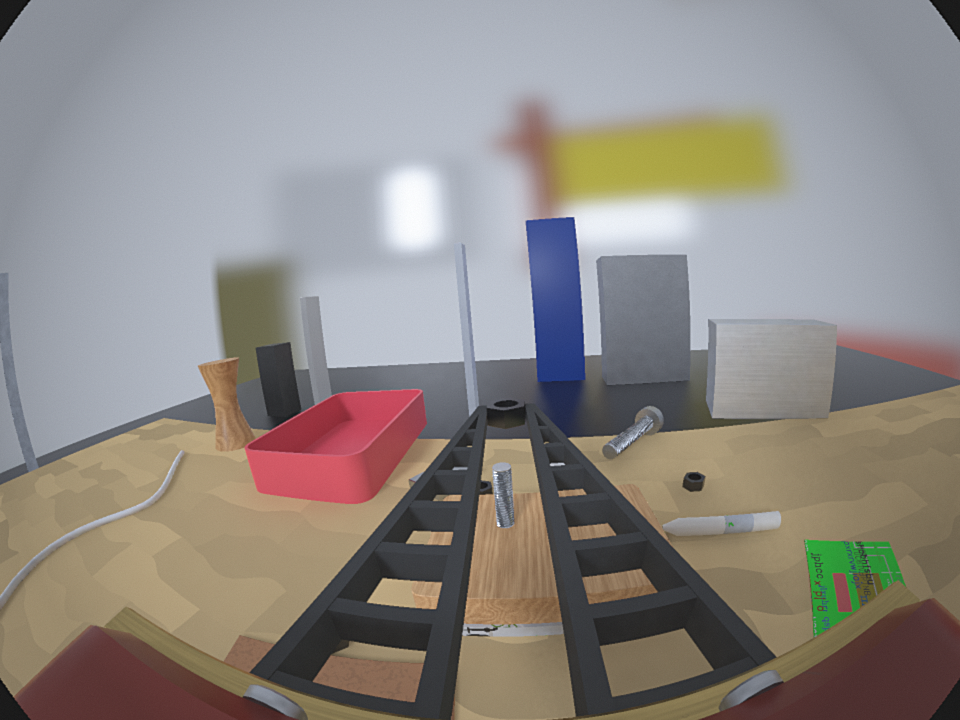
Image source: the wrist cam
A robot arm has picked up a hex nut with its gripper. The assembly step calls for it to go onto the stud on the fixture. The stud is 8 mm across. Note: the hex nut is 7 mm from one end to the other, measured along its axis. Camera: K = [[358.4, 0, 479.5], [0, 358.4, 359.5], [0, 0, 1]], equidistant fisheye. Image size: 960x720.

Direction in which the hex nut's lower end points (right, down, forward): [0.08, 0.98, 0.16]
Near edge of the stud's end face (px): (501, 470)
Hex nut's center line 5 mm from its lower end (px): (506, 408)
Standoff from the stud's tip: 23.3 mm
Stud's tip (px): (501, 466)
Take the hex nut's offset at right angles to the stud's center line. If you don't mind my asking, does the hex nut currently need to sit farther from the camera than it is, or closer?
farther
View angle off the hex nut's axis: 70°
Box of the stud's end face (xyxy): [492, 462, 511, 470]
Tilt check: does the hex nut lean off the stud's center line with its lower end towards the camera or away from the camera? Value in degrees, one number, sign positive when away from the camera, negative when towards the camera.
0
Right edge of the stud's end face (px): (511, 465)
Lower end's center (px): (507, 422)
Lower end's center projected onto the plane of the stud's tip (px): (511, 480)
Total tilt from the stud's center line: 0°
